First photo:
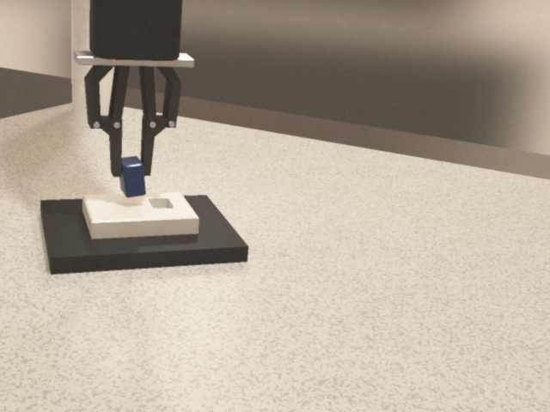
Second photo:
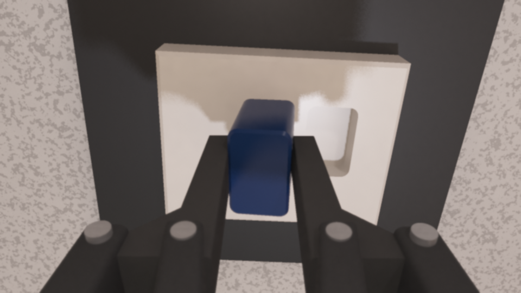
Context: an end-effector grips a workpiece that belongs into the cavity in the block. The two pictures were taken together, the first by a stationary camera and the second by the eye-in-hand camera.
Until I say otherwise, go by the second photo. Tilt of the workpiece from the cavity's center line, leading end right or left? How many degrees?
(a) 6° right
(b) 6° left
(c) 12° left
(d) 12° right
a
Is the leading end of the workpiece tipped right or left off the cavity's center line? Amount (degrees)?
6° right
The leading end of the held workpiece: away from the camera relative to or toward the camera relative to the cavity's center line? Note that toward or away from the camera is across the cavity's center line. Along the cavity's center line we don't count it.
Toward
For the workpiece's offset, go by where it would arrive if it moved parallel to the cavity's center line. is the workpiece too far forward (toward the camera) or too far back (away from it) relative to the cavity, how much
too far forward, 11 mm
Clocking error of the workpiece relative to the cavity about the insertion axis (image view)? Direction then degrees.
CCW 3 deg
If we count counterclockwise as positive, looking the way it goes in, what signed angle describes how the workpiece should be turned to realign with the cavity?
-3°
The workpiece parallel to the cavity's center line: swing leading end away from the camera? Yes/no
No
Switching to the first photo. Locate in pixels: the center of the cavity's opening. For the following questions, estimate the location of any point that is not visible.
(160, 203)
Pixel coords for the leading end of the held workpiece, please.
(133, 192)
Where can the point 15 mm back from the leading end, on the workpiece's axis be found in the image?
(131, 174)
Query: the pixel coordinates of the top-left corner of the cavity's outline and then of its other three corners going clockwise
(147, 198), (168, 197), (174, 208), (153, 209)
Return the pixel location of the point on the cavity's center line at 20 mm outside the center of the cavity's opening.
(161, 179)
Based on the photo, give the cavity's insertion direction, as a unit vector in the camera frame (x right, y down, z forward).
[-0.08, 0.95, 0.31]
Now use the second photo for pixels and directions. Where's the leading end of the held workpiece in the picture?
(268, 136)
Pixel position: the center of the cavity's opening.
(329, 143)
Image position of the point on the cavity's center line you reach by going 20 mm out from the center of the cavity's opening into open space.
(339, 170)
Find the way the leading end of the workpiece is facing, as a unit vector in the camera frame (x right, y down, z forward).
[0.11, -0.41, 0.90]
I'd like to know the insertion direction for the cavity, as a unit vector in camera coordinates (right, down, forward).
[0.00, -0.42, 0.91]
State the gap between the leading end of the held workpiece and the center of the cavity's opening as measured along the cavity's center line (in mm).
9
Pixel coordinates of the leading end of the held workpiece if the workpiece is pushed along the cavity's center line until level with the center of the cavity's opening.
(267, 126)
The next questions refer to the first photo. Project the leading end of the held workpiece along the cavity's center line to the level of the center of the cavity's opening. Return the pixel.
(133, 202)
